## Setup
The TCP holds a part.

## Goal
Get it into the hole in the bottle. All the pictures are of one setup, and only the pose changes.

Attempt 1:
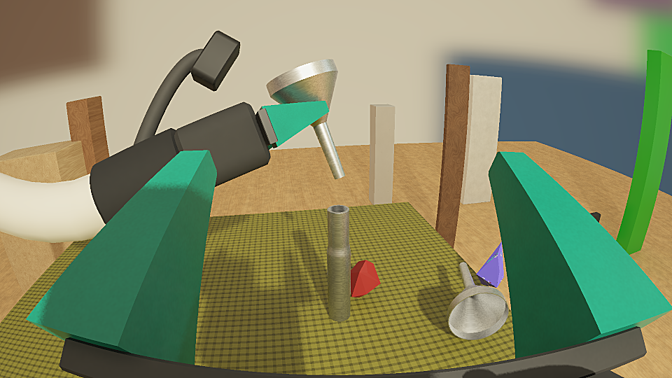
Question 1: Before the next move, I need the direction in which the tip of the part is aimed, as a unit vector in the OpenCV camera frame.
[0.35, 0.92, 0.19]

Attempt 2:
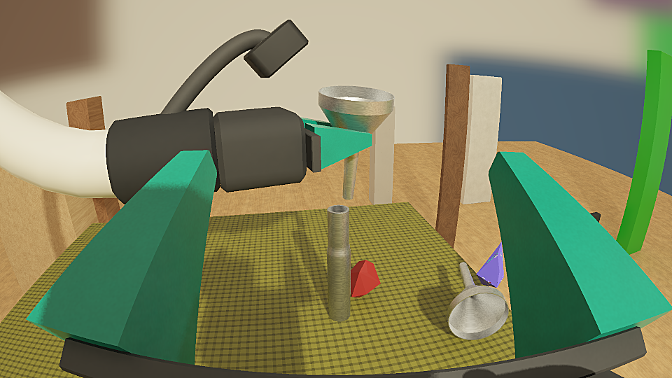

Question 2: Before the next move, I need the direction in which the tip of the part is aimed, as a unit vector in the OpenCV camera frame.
[-0.06, 0.88, 0.46]

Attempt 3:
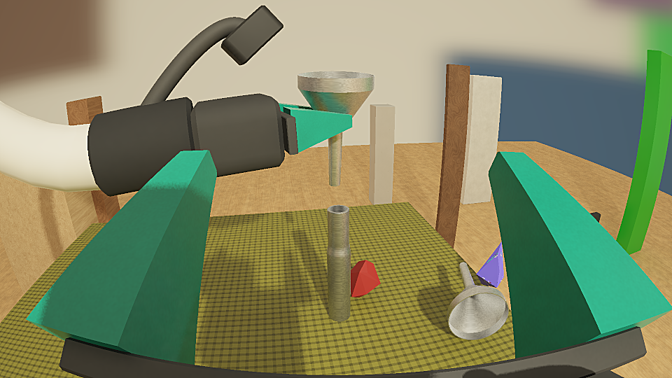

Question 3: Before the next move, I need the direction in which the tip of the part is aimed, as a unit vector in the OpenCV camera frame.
[-0.01, 0.91, 0.42]

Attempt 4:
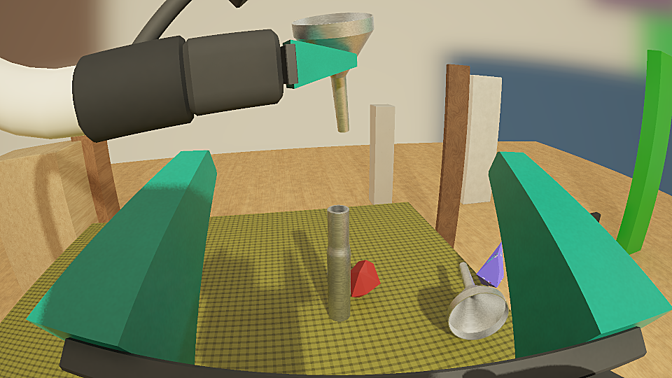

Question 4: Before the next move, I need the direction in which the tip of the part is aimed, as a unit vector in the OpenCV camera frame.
[0.10, 0.81, 0.59]
